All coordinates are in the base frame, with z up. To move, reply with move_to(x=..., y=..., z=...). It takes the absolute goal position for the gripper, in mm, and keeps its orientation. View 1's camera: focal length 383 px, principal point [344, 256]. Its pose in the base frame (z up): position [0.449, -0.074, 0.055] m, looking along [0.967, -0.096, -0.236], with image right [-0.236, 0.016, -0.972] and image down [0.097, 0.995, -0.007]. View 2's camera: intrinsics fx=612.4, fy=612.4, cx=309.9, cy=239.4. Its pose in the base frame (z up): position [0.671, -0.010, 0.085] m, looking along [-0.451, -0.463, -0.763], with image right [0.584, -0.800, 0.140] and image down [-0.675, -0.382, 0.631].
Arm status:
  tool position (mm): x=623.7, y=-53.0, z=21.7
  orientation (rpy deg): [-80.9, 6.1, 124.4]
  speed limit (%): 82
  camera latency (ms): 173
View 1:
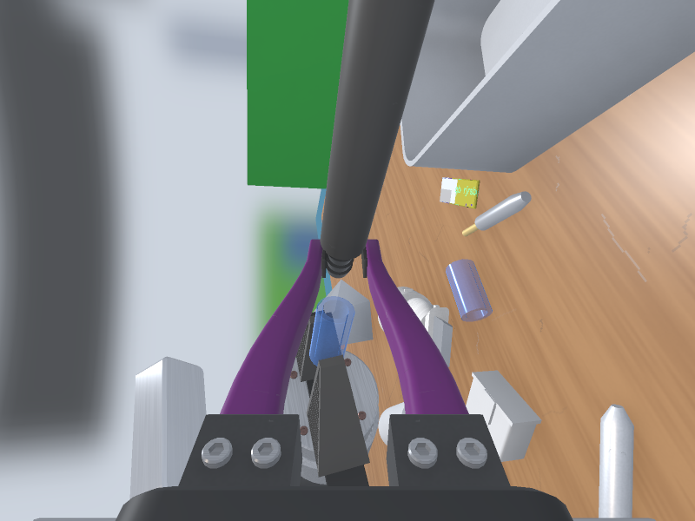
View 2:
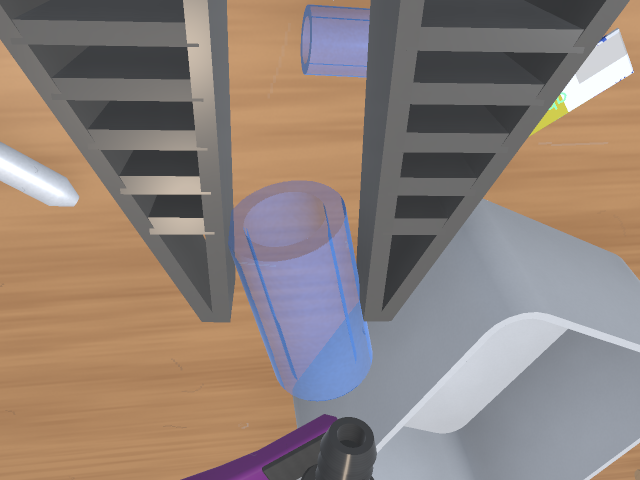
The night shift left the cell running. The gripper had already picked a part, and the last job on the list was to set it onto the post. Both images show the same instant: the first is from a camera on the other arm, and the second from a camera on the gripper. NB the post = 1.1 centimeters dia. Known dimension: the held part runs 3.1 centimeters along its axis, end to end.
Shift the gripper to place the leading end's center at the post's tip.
move_to(x=610.2, y=-69.4, z=23.8)

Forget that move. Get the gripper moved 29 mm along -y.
move_to(x=623.7, y=-82.0, z=21.7)
